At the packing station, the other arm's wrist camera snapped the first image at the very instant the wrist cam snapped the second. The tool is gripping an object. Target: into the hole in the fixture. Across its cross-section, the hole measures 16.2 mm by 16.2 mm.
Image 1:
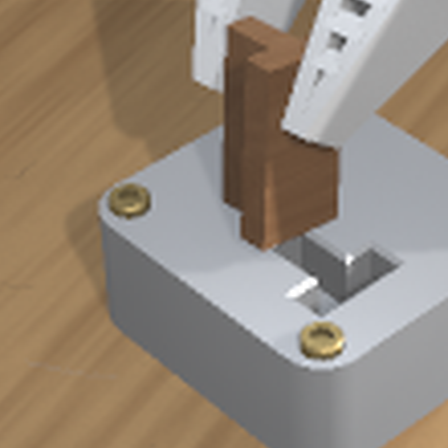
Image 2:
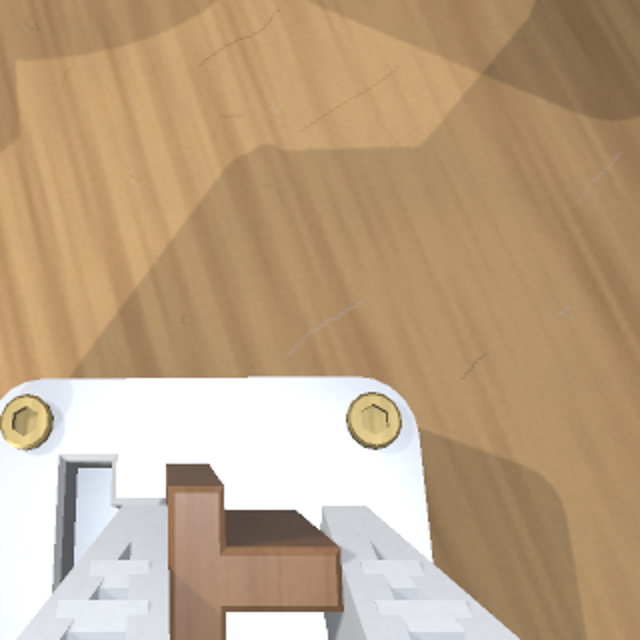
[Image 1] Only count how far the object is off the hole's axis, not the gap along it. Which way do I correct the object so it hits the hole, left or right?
right
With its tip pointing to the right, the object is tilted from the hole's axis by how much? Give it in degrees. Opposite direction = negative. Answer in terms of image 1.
-3
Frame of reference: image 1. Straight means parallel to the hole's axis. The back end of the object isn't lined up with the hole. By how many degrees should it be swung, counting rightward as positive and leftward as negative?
-3°
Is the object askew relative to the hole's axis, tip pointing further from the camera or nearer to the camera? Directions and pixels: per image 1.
Nearer
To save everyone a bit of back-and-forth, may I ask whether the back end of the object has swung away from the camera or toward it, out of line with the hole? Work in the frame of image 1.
Away
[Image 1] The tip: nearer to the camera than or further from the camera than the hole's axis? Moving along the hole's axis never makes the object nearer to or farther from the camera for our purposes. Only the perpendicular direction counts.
Further
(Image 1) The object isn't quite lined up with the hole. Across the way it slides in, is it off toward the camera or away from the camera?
away
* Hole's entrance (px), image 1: [322, 261]
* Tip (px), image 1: [266, 218]
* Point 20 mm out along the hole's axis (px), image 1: [322, 159]
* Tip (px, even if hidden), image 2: [230, 531]
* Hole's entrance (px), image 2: [127, 531]
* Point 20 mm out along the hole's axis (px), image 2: [104, 525]
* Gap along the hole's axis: 1 mm
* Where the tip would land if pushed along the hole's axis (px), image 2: [230, 531]
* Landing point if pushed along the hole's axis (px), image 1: [266, 223]
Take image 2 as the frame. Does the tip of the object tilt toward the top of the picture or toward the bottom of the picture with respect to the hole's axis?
Up
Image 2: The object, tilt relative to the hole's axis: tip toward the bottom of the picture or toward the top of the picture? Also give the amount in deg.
Up, 9°
